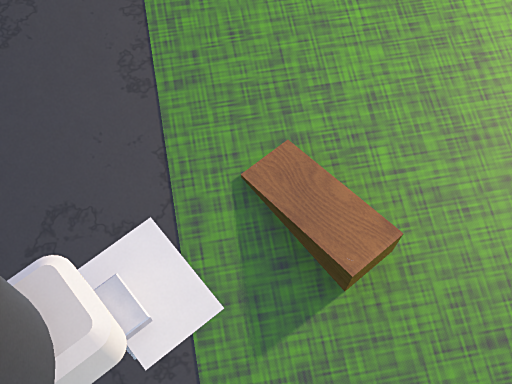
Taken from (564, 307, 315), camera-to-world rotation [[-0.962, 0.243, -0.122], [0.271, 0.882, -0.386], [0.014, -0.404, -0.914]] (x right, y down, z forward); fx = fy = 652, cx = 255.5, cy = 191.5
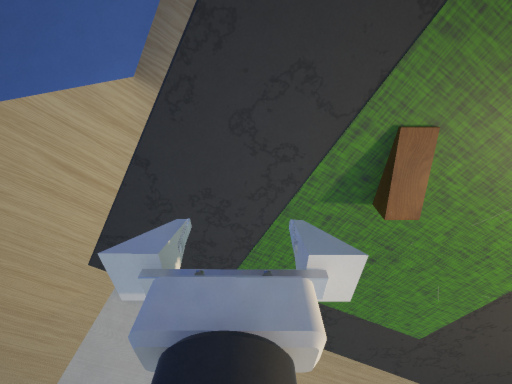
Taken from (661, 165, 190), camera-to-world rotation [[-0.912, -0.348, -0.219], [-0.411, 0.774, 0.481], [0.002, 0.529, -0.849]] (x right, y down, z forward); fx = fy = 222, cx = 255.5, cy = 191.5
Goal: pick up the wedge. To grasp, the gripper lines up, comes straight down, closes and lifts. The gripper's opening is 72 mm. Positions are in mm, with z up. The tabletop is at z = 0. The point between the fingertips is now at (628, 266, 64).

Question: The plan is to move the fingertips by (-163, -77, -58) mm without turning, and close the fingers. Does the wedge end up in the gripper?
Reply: No.
